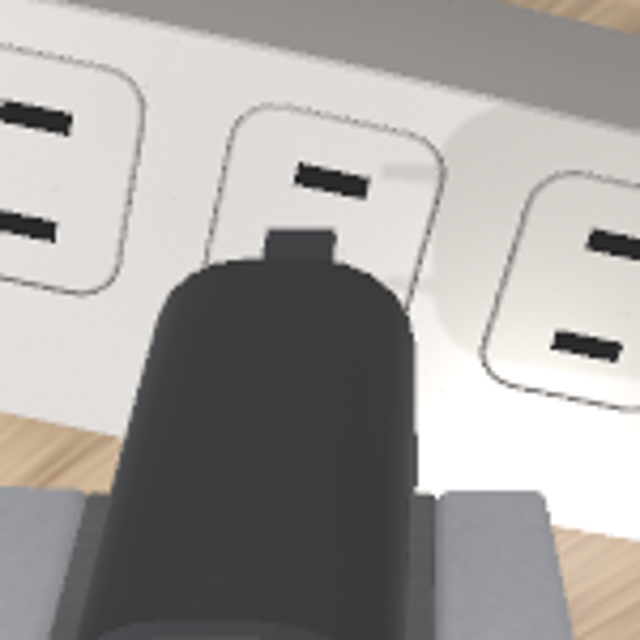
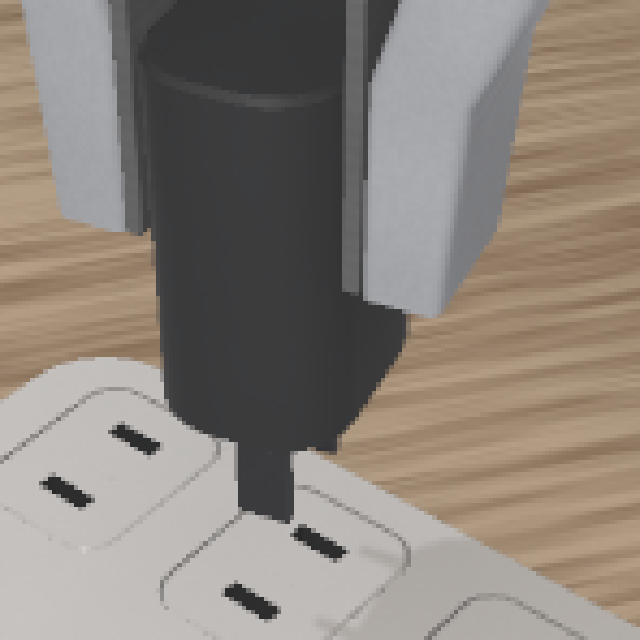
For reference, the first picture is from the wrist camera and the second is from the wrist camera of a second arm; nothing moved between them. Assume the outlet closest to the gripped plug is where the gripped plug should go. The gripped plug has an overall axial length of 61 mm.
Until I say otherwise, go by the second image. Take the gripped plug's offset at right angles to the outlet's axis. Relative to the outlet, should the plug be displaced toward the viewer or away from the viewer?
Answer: Toward the viewer

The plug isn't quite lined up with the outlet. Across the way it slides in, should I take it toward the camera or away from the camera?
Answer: toward

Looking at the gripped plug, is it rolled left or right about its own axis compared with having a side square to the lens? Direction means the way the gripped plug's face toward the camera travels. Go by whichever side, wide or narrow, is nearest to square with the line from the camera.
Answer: Left

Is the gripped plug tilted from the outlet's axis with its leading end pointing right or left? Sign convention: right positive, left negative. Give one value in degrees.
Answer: 0

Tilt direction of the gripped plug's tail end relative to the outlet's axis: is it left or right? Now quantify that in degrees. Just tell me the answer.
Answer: 0°

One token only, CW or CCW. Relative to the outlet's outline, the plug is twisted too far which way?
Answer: CCW

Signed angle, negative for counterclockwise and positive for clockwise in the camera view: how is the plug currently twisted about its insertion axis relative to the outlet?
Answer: -15°

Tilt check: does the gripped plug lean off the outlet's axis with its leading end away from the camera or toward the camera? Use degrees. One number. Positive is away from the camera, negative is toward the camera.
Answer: 0

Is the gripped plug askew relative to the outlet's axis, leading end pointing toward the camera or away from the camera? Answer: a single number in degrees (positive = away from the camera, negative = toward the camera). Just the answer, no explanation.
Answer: 0

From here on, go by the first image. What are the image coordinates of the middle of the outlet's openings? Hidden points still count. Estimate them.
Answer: (318, 234)

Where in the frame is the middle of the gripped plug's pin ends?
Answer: (305, 291)

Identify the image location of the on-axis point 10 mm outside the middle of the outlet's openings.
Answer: (311, 286)

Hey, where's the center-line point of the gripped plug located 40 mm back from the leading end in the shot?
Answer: (264, 578)

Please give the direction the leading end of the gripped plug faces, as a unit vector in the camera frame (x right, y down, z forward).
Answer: [0.01, -0.55, 0.84]

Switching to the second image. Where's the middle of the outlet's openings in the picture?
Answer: (285, 571)

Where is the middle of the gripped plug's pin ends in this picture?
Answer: (289, 480)

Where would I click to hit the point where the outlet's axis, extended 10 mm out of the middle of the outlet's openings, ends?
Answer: (284, 512)

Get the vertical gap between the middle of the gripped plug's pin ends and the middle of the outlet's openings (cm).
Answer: 1.36 cm

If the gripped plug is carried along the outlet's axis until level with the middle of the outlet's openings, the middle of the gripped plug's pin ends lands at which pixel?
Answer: (290, 562)

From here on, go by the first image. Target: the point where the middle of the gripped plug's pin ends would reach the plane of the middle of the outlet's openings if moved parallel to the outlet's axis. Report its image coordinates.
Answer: (316, 219)
